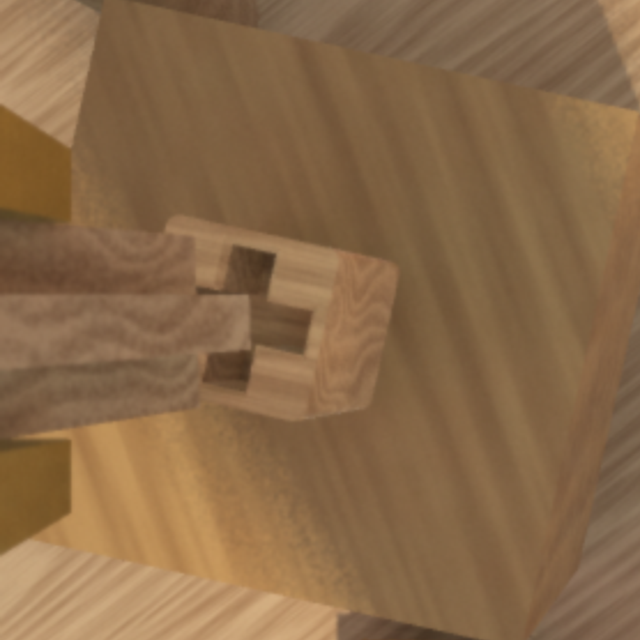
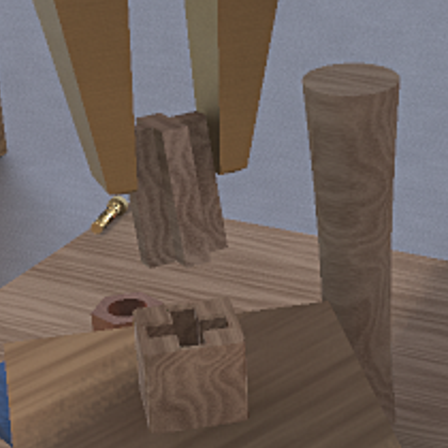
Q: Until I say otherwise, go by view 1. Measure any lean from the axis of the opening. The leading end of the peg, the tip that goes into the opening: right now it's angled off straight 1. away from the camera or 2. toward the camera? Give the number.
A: 2

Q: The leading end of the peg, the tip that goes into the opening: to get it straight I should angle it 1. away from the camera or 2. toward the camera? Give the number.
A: 1

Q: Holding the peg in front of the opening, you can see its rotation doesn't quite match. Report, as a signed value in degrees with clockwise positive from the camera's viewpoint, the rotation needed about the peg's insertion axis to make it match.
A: +12 degrees

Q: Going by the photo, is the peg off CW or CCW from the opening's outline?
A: It's off 12° CCW.

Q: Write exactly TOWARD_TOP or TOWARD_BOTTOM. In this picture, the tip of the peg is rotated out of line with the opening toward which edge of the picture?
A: TOWARD_TOP

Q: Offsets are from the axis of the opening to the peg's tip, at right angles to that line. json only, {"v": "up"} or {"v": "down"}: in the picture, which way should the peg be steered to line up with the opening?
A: {"v": "up"}

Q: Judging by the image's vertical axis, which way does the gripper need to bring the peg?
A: Up

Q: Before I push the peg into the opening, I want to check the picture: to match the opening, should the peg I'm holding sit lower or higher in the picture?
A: higher

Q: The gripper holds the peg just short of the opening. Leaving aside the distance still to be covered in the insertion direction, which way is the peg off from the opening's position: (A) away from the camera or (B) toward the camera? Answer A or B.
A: B

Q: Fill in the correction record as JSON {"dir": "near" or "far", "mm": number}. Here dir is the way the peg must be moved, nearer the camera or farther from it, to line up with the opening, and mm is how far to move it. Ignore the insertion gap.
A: {"dir": "far", "mm": 6}
